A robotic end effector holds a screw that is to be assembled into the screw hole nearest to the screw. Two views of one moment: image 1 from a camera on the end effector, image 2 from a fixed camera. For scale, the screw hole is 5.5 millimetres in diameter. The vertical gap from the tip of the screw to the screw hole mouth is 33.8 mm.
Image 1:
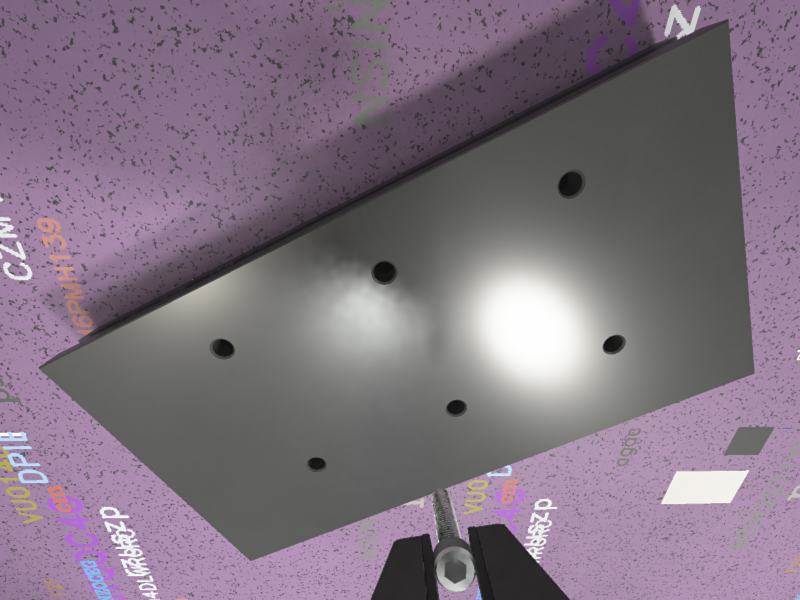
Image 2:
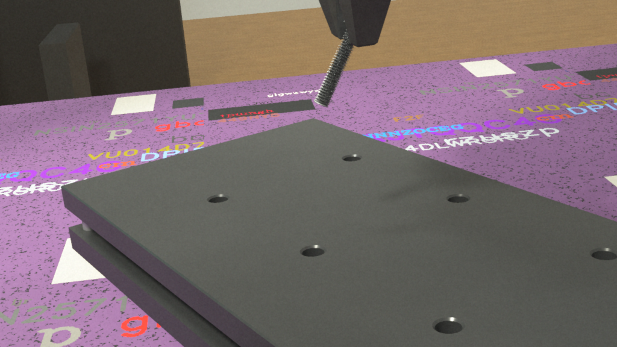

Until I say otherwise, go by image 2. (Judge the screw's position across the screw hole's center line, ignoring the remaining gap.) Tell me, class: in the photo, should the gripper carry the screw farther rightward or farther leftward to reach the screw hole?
It should carry it farther leftward.
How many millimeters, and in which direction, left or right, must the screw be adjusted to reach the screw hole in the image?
5 mm, left
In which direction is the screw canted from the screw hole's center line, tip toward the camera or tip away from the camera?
Toward
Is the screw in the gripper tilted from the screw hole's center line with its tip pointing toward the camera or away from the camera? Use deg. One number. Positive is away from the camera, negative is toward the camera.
-9
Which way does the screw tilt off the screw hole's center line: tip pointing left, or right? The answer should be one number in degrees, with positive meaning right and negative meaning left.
-28
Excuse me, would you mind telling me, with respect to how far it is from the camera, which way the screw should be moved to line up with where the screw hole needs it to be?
Nearer the camera
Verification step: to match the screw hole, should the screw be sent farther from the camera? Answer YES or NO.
NO
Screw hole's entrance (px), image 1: (456, 408)
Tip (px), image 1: (441, 497)
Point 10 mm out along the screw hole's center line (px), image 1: (463, 433)
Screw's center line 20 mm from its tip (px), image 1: (452, 556)
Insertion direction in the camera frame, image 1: [-0.05, -0.41, 0.91]
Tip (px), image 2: (320, 104)
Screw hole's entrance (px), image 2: (313, 250)
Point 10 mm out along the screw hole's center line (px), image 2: (310, 213)
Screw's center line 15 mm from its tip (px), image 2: (346, 47)
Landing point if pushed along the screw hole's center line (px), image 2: (330, 231)
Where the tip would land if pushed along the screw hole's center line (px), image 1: (423, 393)
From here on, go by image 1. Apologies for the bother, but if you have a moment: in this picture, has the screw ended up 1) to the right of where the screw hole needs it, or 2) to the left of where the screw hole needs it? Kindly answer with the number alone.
2
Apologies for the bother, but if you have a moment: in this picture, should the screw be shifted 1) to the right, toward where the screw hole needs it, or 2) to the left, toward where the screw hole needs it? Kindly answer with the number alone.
1
